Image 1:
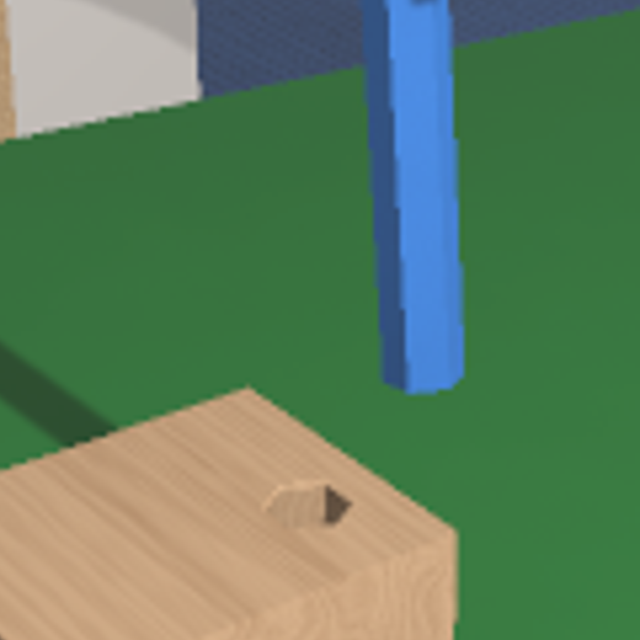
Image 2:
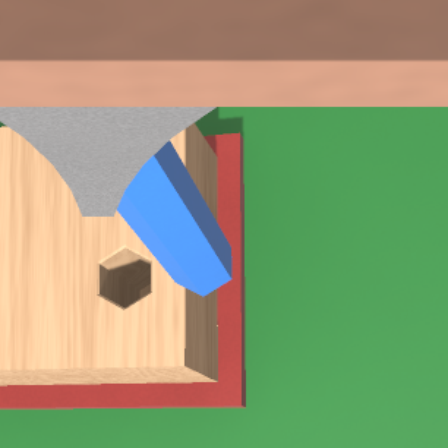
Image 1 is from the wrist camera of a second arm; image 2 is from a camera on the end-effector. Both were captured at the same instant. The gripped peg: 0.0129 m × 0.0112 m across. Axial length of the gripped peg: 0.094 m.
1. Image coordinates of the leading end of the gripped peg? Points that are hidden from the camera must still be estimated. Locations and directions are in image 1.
(423, 377)
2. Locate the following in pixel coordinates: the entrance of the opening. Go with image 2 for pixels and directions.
(124, 277)
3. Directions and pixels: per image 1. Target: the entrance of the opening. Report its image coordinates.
(308, 504)
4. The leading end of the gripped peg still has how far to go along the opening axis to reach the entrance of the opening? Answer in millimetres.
16.1 mm
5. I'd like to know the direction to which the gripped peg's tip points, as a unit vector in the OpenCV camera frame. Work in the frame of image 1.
[0.05, 0.94, 0.35]
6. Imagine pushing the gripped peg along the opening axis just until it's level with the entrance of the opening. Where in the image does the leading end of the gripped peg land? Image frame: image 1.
(422, 467)
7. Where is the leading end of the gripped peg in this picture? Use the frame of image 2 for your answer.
(203, 265)
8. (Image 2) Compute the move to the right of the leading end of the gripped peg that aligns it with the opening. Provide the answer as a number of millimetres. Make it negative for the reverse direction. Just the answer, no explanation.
-20.9
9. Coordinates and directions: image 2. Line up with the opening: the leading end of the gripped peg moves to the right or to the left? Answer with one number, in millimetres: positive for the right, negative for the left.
-20.9
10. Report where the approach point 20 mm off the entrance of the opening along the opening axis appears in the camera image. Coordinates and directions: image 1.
(306, 389)
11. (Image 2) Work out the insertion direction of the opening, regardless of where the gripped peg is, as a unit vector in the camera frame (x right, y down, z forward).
[0.31, 0.15, 0.94]
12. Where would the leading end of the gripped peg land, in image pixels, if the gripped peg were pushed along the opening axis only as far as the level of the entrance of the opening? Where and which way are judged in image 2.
(219, 280)
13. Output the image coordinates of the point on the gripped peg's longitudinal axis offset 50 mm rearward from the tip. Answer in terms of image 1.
(408, 64)
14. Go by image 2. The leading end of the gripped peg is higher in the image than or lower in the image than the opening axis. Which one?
lower
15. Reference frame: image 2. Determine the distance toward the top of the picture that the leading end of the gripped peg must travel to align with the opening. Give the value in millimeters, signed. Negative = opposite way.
2.0
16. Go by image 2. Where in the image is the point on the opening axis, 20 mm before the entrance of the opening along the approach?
(96, 258)
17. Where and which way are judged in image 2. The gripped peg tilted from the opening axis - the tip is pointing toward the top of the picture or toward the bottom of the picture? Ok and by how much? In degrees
down, 5.8 degrees
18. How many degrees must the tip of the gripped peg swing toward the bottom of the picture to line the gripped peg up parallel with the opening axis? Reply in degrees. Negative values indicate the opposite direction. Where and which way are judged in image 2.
-5.8
